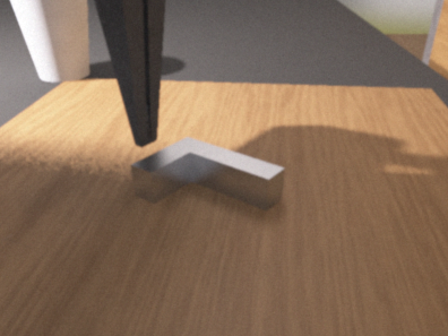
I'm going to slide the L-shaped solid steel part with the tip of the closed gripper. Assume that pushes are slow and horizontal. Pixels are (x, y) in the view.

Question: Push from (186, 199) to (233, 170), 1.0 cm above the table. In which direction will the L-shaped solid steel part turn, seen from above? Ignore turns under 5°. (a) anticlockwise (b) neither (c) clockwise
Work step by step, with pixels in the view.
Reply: In the view, it goes mostly right.
The center of mass is at (205, 172).
The push's line passes below the center of mass.
Pushing right, below the center of mass, turns it counterclockwise.
Answer: a
